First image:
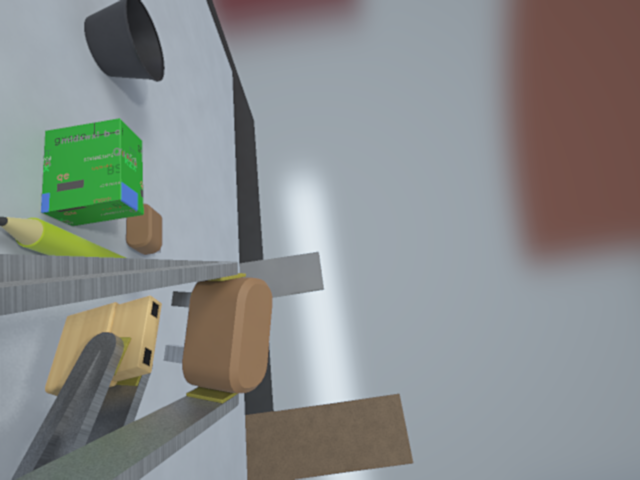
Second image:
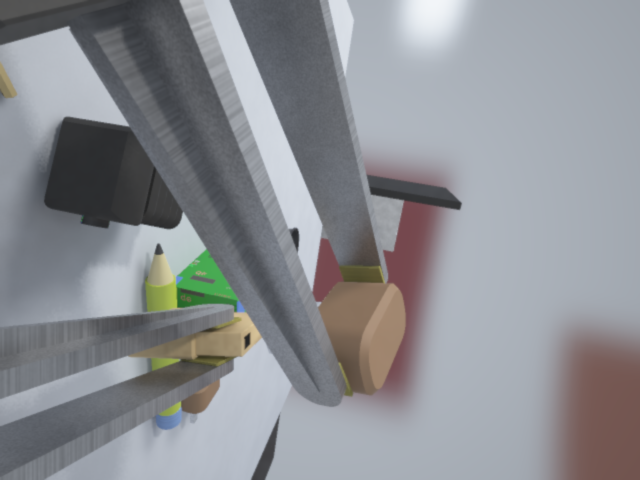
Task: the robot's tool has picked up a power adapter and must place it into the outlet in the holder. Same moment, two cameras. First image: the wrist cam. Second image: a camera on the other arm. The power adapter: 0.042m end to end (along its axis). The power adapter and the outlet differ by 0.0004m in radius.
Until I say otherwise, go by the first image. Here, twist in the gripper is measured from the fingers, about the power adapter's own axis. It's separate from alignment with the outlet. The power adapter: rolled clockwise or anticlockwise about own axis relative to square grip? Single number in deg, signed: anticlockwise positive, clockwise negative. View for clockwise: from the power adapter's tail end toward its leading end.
-11
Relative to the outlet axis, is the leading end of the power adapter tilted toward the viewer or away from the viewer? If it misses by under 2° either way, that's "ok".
away
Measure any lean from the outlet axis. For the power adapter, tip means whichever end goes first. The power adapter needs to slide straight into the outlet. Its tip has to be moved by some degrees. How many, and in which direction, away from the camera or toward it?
12 degrees, toward the camera.
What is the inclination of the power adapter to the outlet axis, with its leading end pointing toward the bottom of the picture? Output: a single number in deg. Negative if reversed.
-16
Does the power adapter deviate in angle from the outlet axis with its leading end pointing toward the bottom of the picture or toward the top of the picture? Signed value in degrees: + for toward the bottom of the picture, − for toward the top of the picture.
-16
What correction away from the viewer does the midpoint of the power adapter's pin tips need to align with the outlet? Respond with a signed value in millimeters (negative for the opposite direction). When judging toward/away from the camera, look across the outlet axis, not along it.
3.8
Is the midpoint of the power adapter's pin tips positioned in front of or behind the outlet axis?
in front
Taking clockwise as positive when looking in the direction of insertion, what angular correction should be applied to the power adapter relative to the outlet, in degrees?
23°
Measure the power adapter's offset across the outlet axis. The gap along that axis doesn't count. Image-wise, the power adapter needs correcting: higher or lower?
Lower
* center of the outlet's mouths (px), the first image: x=151, y=332
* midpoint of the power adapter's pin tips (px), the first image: x=170, y=325
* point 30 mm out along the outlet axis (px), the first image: x=213, y=315
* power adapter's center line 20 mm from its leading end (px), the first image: x=209, y=329
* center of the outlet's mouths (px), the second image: x=256, y=332
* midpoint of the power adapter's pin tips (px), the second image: x=285, y=325
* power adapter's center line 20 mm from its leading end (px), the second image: x=331, y=330
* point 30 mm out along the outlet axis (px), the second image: x=331, y=334
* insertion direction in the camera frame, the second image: [-0.99, 0.01, 0.15]
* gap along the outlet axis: 12.4 mm
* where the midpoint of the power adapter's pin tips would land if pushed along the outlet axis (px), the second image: x=255, y=324
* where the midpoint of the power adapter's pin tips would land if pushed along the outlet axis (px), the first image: x=145, y=332
